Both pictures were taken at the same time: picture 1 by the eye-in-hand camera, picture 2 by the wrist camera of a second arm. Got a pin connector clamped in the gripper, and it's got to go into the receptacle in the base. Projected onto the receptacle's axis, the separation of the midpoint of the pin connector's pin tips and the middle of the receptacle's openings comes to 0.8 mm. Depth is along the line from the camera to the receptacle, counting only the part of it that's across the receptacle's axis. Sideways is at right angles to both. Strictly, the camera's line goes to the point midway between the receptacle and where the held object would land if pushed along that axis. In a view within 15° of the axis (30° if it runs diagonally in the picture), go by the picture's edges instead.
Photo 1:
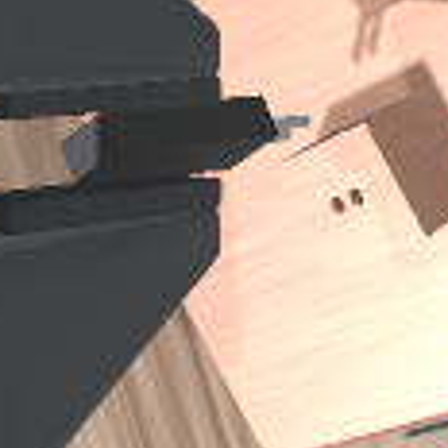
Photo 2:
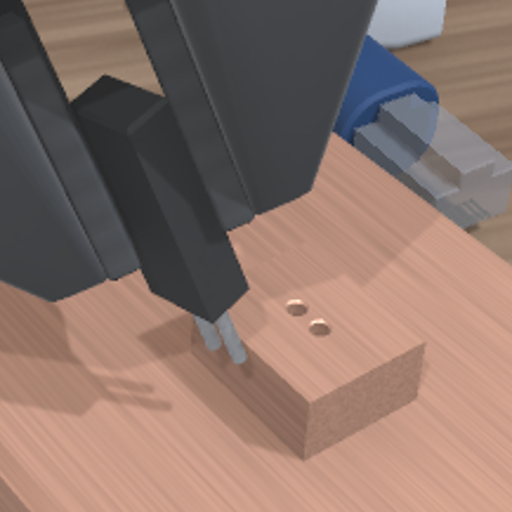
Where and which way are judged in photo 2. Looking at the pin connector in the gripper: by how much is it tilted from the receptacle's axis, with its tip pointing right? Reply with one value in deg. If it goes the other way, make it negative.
+19

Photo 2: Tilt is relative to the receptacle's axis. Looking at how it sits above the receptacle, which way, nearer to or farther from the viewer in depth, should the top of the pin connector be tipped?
Away from the viewer

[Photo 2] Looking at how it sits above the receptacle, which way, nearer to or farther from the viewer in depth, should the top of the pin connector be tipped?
Away from the viewer

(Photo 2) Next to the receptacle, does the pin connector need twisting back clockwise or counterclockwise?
clockwise

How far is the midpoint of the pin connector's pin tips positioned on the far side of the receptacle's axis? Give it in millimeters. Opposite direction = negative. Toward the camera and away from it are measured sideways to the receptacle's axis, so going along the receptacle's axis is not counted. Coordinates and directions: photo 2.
-4.9

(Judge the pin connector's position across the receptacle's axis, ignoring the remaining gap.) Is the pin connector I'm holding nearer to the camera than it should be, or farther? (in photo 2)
It's nearer than it should be.

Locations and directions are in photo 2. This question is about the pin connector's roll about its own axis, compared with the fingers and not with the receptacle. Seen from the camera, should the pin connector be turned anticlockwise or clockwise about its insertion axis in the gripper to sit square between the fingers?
Clockwise

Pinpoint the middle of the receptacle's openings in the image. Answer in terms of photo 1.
(346, 201)

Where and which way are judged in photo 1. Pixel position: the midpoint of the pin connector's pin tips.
(296, 128)

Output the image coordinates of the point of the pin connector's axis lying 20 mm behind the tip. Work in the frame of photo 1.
(111, 145)

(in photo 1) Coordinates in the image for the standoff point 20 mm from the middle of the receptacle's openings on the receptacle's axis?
(169, 316)

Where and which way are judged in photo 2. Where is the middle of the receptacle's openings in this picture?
(308, 317)

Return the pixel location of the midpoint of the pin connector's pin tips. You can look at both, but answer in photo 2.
(227, 351)

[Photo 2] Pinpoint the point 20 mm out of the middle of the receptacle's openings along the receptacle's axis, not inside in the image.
(331, 79)

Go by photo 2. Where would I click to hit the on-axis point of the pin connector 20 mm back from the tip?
(127, 126)

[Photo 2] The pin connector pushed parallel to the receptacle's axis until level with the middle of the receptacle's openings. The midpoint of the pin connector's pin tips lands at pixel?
(226, 360)

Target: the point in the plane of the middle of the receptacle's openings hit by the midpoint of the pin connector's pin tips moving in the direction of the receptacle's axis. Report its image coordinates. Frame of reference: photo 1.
(303, 124)

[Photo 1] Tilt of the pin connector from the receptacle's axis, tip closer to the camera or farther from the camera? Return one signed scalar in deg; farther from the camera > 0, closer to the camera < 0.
+12

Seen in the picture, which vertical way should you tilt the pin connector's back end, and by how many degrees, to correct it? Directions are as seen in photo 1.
Down, 16°
